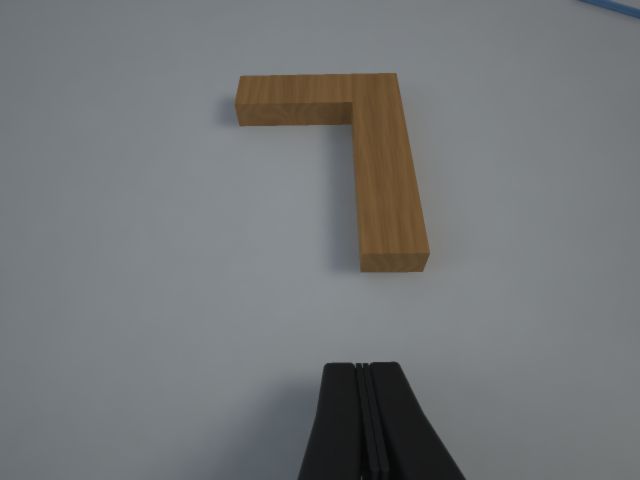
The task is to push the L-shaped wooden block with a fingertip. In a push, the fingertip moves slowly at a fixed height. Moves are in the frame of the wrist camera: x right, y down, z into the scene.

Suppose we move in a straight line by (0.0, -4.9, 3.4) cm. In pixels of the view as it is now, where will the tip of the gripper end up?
(353, 230)

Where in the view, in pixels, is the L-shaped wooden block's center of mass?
(349, 136)

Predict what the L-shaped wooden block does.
It slides along with almost no turn.

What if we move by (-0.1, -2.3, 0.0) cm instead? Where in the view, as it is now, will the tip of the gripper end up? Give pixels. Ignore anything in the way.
(357, 317)
